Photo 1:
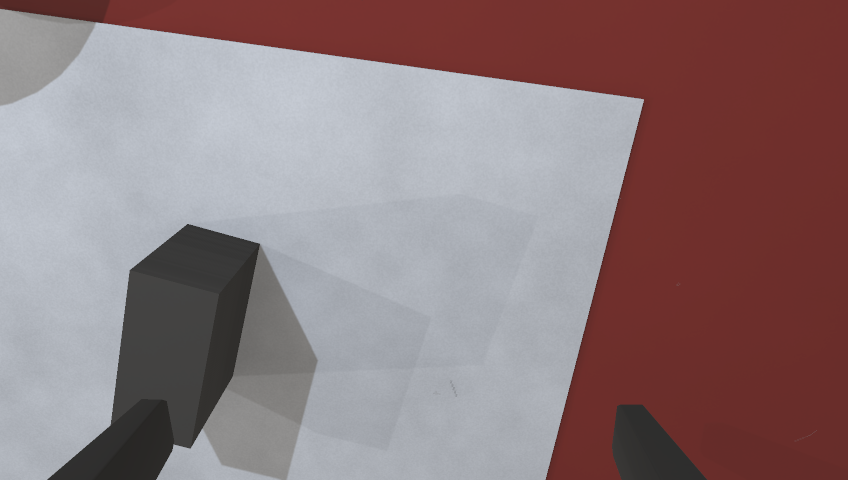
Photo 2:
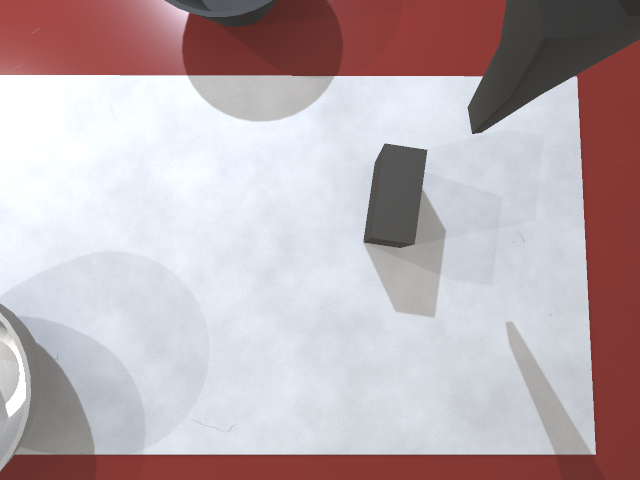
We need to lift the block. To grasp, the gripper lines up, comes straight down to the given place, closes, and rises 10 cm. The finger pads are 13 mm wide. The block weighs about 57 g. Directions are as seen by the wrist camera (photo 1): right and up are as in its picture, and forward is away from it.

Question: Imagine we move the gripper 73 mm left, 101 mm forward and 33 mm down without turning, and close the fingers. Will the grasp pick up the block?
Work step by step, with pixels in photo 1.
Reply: Open fingertips: (93, 425) and (333, 428)
Their height above the table: 13 mm
Way in: clear.
Between the pads: nothing. They close 7 mm to the side of it.
Answer: No.

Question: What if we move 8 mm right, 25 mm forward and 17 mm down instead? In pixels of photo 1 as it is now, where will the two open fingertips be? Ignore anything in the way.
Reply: (245, 458) and (614, 462)

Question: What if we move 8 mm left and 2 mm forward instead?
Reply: (139, 418) and (575, 423)
